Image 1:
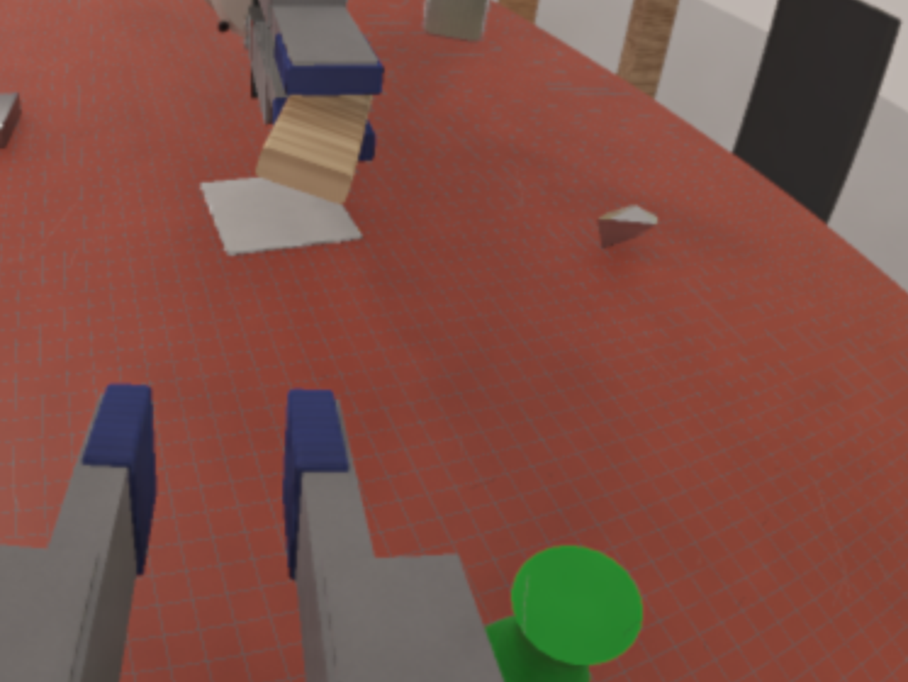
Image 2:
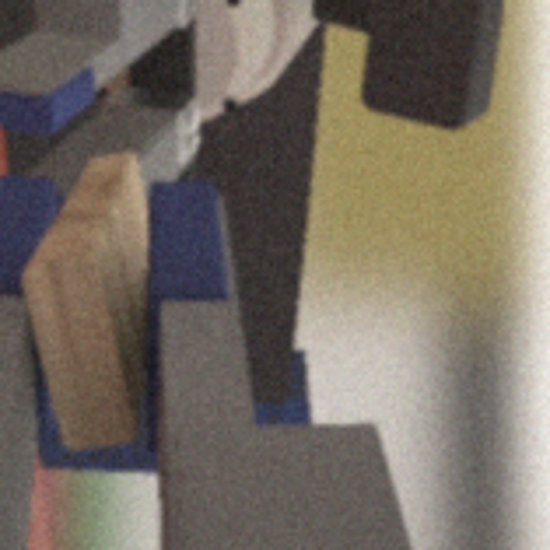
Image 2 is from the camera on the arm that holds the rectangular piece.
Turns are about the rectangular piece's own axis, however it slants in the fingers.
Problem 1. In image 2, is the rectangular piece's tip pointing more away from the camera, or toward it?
Away

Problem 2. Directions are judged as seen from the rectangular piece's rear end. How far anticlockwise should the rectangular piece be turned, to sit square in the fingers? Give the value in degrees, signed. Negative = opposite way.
-13
